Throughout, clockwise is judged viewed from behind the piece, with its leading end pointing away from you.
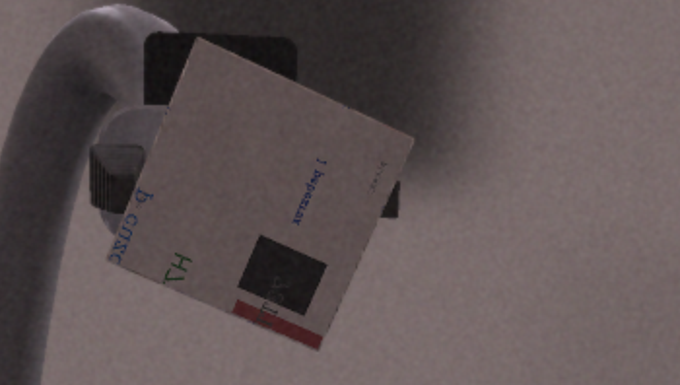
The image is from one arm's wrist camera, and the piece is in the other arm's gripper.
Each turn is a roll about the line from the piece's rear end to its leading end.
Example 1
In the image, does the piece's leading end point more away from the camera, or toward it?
Toward
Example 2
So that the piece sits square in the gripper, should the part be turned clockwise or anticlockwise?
Clockwise
